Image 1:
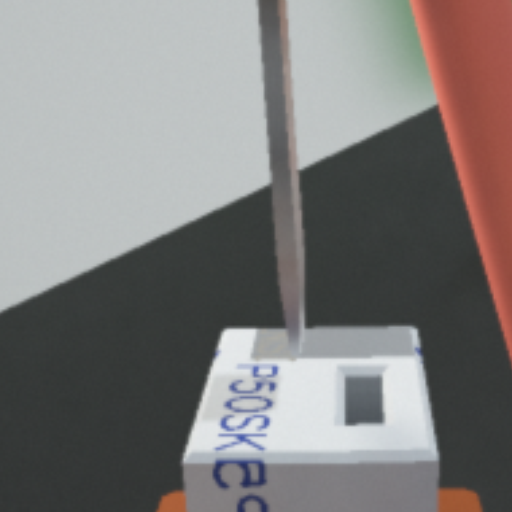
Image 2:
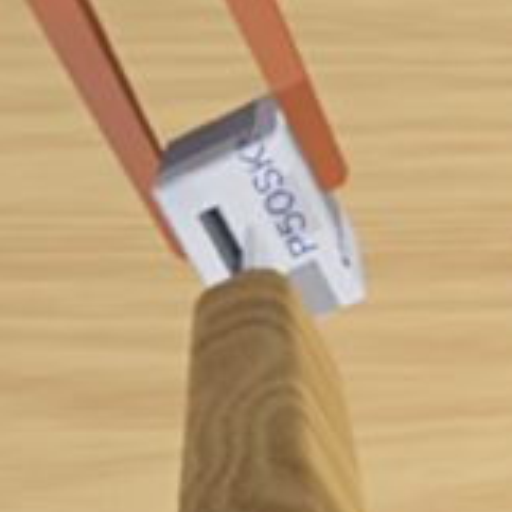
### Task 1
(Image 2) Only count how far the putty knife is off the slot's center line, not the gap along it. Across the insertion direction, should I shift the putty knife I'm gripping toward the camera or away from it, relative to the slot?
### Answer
I should shift it away from the camera.
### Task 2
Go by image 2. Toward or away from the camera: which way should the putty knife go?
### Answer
Away from the camera
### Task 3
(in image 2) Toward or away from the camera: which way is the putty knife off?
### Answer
Toward the camera
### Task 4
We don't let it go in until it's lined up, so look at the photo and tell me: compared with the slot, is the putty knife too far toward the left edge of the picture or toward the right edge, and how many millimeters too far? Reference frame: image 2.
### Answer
Toward the right edge, 6 mm
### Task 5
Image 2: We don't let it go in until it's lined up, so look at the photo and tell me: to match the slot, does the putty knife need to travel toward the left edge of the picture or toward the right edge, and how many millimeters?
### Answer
Toward the left edge, 6 mm
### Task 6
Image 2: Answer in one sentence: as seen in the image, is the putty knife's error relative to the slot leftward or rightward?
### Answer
Its error is rightward.
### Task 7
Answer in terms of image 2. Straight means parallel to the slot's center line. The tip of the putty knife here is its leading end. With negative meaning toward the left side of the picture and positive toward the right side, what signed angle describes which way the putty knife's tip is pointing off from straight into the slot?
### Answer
-2°
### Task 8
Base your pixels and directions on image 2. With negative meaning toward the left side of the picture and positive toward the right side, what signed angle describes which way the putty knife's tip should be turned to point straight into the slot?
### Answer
+2°
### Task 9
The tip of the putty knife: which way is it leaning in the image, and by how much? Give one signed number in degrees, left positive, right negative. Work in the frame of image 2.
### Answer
2°
